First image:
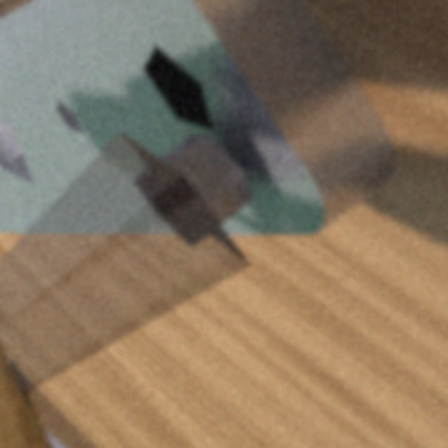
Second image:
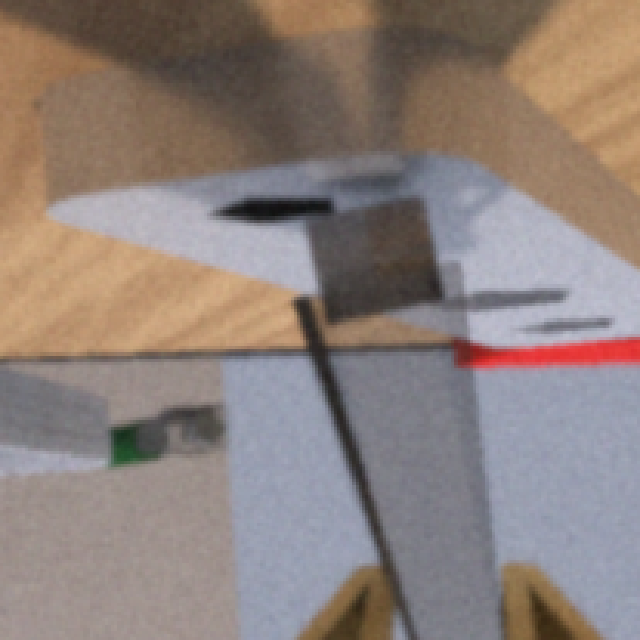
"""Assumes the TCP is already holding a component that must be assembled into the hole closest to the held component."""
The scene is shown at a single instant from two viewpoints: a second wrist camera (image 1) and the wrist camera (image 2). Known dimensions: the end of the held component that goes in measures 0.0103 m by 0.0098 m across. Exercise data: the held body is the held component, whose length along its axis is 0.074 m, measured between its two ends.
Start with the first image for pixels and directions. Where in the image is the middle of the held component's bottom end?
[225, 162]
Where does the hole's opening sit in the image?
[177, 89]
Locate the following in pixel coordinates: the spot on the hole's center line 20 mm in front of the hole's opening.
[42, 188]
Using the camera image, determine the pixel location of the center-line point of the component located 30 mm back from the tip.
[18, 325]
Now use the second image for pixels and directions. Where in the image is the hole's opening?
[276, 210]
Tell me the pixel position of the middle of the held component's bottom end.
[364, 208]
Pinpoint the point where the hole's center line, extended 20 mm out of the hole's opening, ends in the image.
[292, 433]
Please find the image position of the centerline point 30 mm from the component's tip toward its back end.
[438, 546]
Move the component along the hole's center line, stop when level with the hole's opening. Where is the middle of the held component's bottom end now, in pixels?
[362, 190]
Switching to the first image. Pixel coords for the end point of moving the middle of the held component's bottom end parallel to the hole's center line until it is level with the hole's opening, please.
[235, 154]
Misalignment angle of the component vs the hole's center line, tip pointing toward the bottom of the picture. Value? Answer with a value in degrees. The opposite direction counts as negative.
-3
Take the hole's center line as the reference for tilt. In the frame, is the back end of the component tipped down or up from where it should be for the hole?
down
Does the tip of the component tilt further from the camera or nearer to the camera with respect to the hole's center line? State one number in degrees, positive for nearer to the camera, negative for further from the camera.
12
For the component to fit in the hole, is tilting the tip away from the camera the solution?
Yes
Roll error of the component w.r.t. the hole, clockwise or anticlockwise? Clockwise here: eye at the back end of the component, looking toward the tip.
Clockwise
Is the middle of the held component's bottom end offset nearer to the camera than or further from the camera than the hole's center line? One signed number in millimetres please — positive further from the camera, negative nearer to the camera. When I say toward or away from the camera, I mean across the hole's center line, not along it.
-1
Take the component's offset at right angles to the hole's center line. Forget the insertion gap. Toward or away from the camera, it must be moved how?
Away from the camera
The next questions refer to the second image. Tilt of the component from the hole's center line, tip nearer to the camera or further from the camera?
Nearer
